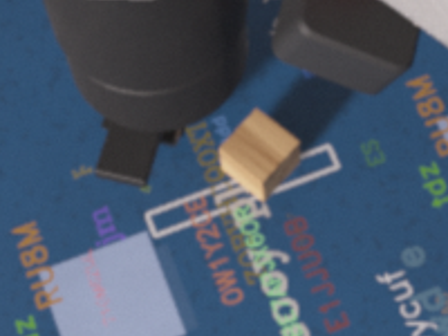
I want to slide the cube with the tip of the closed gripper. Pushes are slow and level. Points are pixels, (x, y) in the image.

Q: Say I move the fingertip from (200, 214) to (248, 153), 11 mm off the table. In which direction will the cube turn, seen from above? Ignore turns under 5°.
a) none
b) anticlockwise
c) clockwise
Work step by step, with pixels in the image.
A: In the image, it goes mostly up.
The center of mass is at (260, 155).
The push's line passes left of the center of mass.
Pushing up, left of the center of mass, turns it clockwise.
Answer: c
